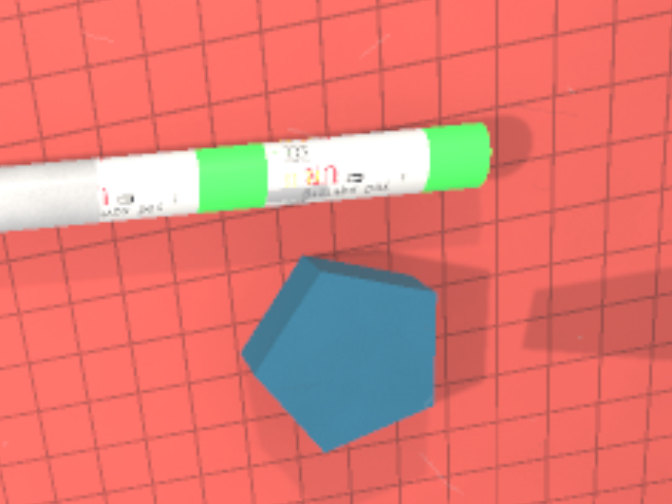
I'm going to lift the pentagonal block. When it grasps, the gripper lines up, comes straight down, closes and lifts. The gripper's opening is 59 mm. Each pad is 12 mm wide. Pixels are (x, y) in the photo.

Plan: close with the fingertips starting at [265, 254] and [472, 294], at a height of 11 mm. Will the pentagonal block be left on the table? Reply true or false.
false
